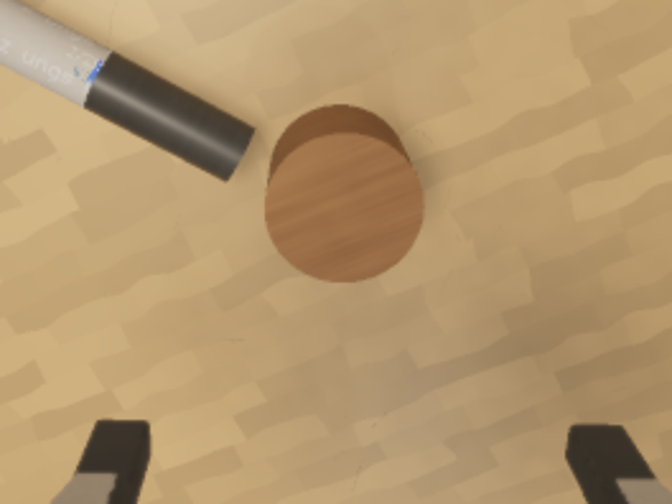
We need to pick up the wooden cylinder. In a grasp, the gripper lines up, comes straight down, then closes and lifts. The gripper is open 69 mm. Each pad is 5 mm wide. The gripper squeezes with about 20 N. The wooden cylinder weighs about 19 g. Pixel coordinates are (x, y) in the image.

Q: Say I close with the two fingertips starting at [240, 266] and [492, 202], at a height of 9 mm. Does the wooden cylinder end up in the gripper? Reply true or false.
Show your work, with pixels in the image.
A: Way in: clear.
The fingers overlap it by 20 mm from their tips.
They meet a corner or a slope.
That's too steep for friction to hold.
Answer: false
